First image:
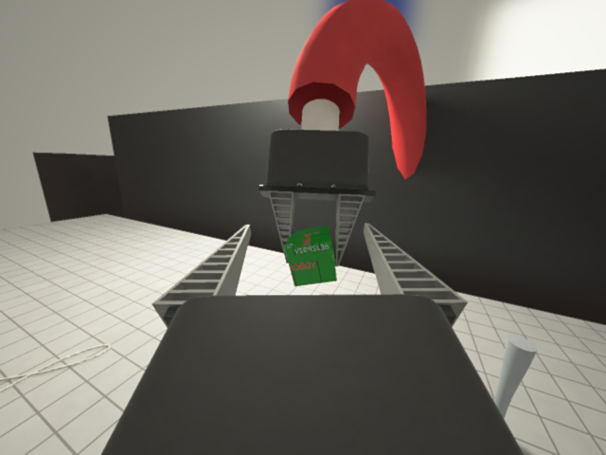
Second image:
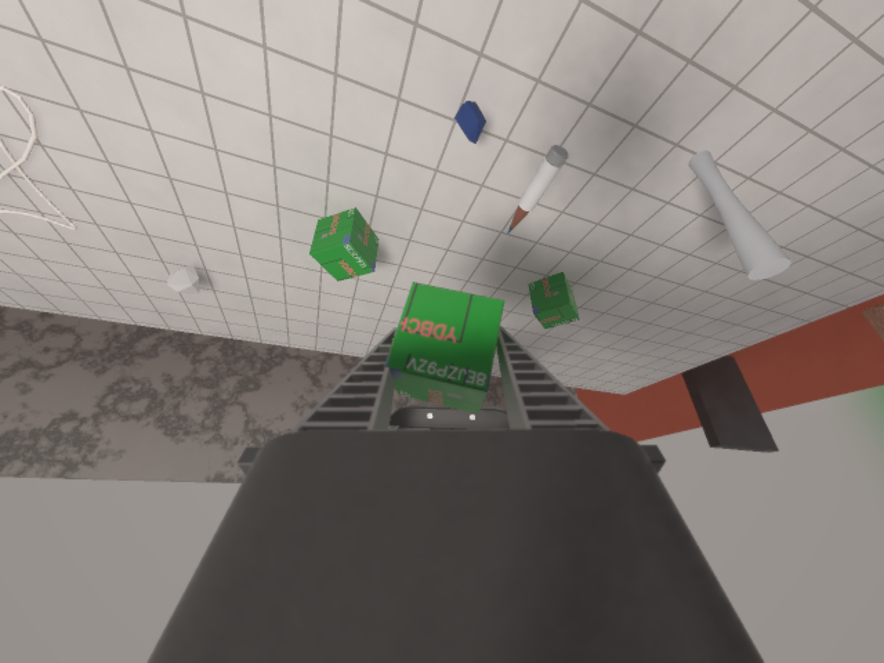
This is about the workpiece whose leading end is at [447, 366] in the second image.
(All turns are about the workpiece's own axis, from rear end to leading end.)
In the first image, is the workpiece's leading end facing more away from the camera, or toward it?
Toward
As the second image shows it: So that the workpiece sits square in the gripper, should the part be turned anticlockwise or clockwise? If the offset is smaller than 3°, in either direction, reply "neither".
Anticlockwise
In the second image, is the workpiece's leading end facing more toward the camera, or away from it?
Away
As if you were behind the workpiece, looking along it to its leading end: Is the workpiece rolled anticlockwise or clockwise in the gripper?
Clockwise
